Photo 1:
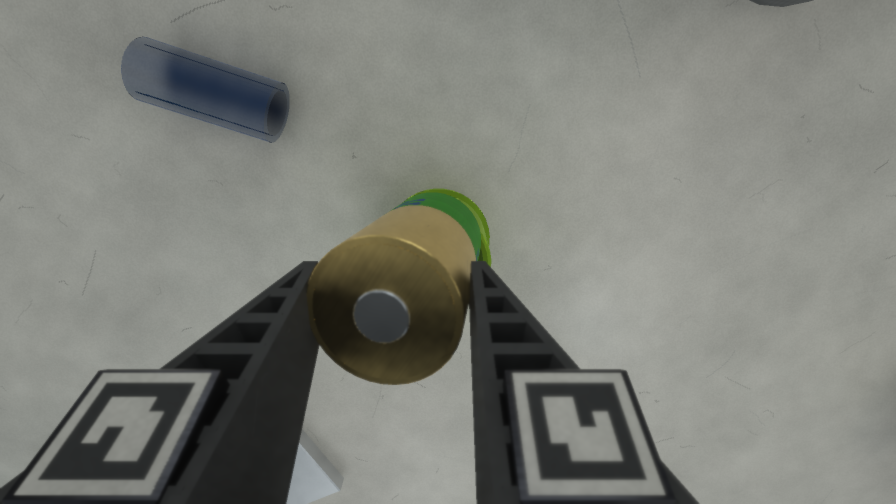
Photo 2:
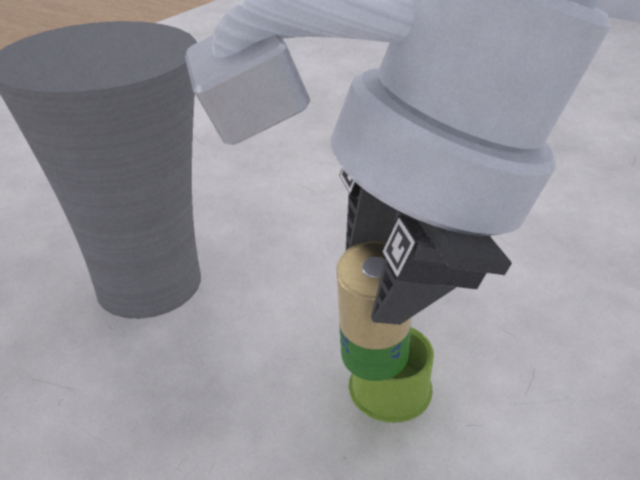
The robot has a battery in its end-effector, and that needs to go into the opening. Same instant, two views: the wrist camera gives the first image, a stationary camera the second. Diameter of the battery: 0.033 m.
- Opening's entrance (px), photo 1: (437, 264)
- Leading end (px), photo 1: (433, 239)
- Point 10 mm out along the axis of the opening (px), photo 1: (436, 275)
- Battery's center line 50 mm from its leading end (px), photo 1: (396, 294)
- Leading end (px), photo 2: (374, 352)
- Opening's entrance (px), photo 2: (393, 350)
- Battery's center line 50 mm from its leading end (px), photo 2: (375, 285)
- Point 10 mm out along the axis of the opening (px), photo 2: (395, 335)
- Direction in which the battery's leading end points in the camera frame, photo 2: [0.06, 0.70, 0.71]
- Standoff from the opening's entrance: 2.5 mm
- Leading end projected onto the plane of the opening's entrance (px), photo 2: (374, 355)
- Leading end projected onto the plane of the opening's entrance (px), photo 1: (434, 237)
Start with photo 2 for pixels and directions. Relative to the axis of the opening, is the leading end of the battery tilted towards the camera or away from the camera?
Away
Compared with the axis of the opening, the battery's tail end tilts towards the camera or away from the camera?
Towards
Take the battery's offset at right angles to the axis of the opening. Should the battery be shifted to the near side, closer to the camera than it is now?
No
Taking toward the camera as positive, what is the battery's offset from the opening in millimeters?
4.9 mm
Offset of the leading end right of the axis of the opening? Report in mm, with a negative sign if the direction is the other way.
-9.3
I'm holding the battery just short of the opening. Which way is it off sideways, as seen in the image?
Left.
